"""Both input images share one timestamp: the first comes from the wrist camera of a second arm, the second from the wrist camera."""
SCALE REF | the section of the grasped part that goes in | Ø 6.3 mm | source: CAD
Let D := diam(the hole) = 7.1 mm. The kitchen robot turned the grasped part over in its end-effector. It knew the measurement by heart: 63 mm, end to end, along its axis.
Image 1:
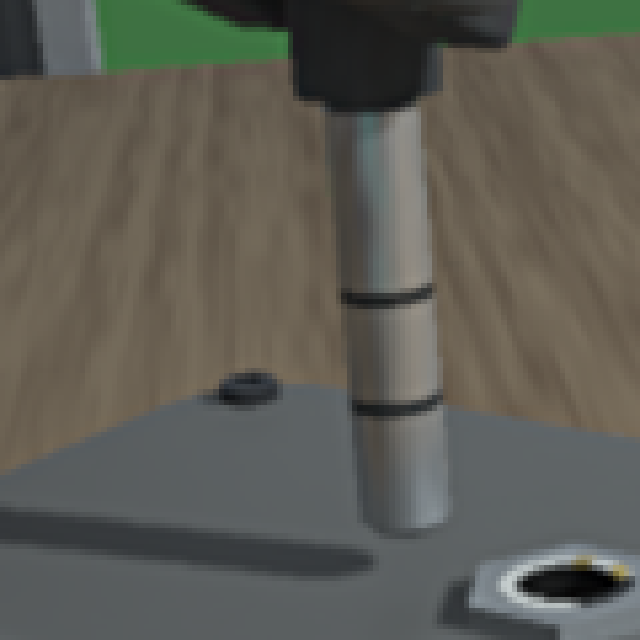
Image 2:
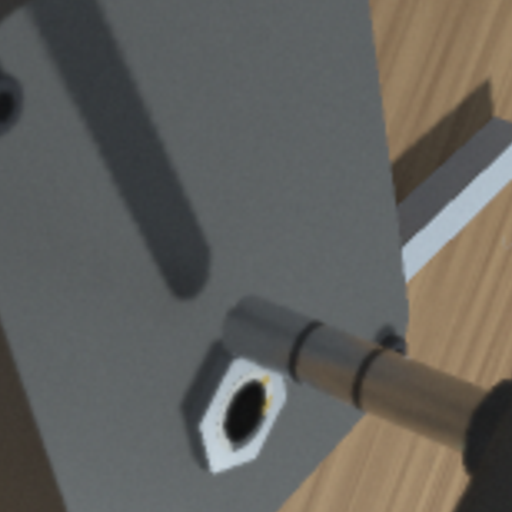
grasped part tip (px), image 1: (406, 526)
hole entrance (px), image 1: (567, 582)
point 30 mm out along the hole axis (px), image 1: (542, 133)
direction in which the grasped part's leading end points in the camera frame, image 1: [0.05, 0.89, 0.45]
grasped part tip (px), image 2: (236, 321)
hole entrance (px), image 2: (244, 410)
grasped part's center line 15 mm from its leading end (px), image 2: (358, 372)
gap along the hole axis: 2 mm
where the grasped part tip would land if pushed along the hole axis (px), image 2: (223, 316)
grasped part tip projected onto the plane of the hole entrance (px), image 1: (408, 549)
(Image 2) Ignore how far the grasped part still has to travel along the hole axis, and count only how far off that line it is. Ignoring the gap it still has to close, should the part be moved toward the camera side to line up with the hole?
No
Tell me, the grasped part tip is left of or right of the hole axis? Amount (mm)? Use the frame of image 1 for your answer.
11 mm left
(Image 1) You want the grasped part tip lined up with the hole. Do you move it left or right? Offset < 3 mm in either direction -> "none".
right
